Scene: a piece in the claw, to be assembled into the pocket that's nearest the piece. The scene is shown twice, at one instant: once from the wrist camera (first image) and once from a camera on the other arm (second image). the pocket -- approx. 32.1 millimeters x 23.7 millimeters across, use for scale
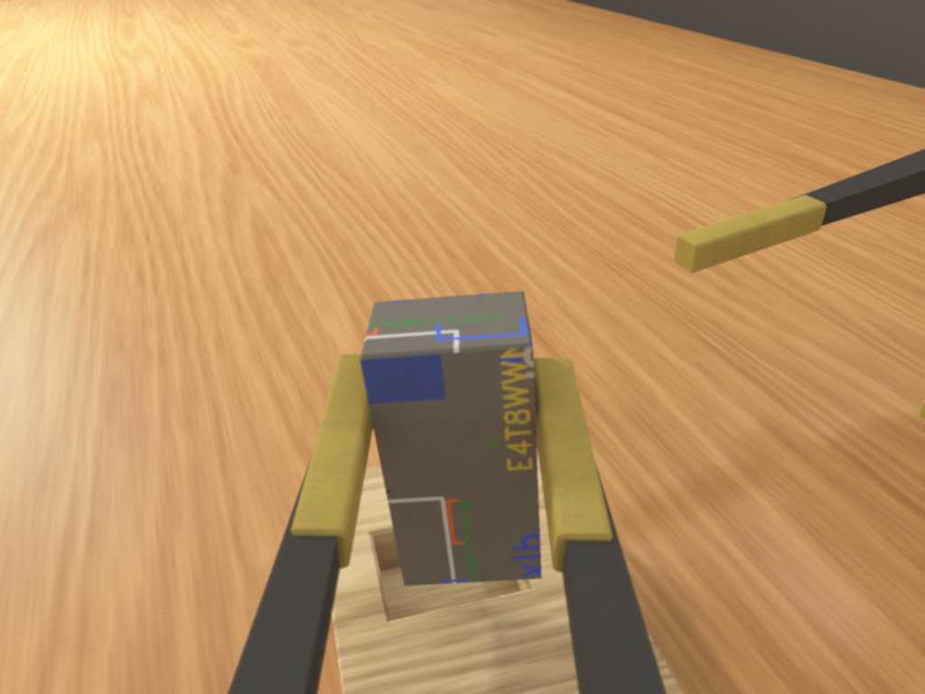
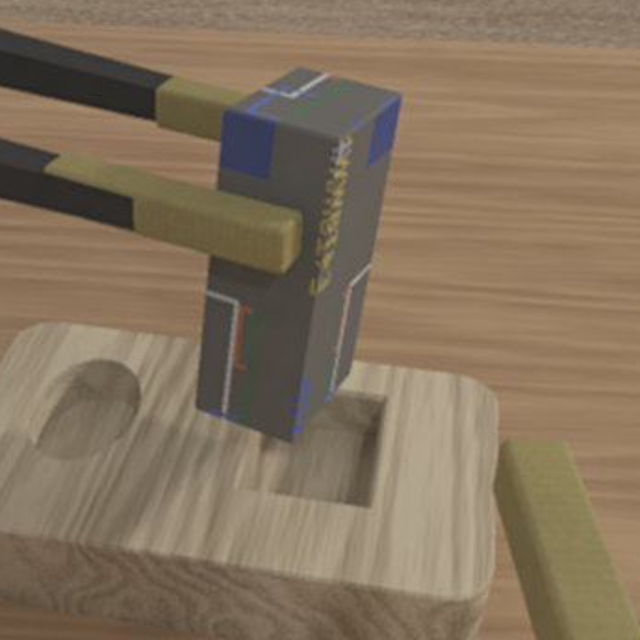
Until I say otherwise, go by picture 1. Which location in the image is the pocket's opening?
(449,558)
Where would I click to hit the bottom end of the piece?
(472,547)
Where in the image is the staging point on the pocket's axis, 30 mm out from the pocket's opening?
(451,463)
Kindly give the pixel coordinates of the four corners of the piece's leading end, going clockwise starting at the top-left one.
(413,519), (531,512), (538,578), (407,585)
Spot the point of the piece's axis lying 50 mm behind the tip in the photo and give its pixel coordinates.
(450,347)
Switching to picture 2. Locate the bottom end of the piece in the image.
(274,392)
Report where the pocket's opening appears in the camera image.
(314,439)
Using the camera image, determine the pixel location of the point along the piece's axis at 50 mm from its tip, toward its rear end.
(312,131)
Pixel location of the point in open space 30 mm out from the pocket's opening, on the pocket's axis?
(325,309)
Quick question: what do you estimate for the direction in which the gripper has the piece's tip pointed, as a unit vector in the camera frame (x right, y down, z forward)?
[-0.11, 0.82, 0.56]
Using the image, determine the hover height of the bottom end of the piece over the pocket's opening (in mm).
12.3 mm
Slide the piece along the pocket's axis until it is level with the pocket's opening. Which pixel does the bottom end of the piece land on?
(272,443)
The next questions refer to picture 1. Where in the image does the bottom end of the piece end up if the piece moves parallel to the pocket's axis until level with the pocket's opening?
(470,584)
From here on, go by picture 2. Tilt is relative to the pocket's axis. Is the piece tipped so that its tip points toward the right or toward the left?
Its tip points toward the left.
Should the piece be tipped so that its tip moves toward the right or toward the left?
Its tip should move toward the right.
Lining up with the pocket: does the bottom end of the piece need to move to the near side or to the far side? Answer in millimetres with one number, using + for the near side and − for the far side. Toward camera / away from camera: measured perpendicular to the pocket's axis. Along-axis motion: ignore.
-1.9
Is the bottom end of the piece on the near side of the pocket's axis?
yes
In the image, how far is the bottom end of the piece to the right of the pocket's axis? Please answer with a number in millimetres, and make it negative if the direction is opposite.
-8.1
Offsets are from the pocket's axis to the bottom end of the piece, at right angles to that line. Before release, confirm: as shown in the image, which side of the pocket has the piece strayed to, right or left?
Left
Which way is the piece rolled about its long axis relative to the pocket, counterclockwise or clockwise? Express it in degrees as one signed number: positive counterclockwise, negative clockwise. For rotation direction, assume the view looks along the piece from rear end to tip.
-15.6
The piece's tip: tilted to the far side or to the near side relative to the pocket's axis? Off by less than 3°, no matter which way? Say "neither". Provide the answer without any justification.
near side
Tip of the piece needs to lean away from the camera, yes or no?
Yes
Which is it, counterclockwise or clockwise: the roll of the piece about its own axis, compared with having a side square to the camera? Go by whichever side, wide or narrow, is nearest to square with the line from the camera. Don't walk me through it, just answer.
clockwise
